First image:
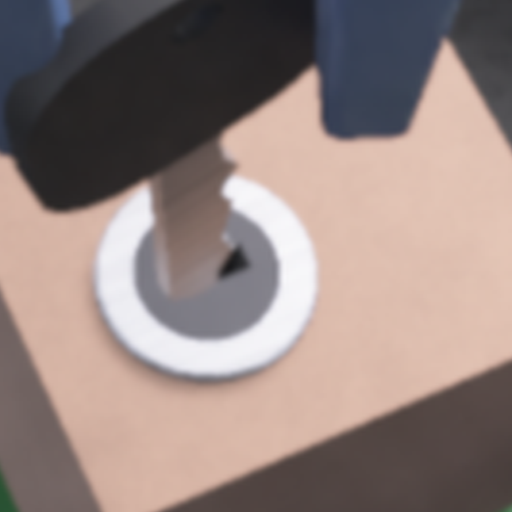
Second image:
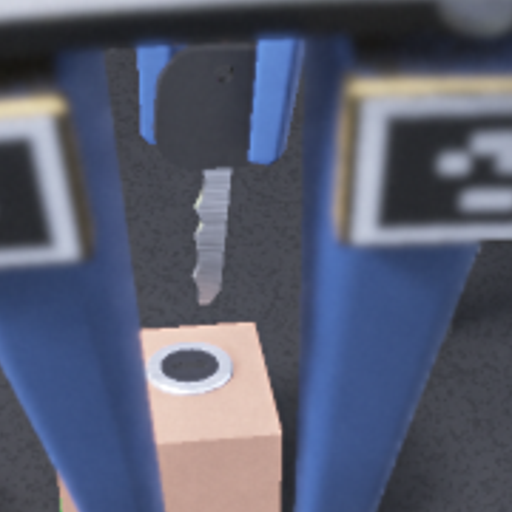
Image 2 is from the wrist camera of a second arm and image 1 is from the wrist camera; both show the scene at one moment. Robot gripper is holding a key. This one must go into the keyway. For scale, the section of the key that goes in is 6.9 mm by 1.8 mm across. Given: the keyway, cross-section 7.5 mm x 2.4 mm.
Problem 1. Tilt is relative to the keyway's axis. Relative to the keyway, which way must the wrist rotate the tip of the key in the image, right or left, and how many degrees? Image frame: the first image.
Left, 4 degrees
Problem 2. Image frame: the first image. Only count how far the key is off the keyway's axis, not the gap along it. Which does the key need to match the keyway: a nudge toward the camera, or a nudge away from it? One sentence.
It needs a nudge away from the camera.
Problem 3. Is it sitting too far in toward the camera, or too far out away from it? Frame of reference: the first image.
Too far in toward the camera
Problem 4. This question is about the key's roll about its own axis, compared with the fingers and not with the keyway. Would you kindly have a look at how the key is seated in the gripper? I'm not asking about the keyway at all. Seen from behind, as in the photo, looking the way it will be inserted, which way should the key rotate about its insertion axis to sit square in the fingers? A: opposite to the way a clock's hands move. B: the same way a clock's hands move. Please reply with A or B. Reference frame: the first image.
B
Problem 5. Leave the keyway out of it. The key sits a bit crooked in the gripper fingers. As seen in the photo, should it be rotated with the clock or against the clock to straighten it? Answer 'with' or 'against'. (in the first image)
with
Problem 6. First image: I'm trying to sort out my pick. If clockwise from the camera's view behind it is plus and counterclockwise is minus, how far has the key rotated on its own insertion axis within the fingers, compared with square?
-31°
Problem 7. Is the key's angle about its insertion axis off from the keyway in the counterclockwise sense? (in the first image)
Yes.
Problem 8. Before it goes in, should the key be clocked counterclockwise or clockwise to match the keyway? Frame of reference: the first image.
clockwise
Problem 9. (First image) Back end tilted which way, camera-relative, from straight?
Toward the camera.
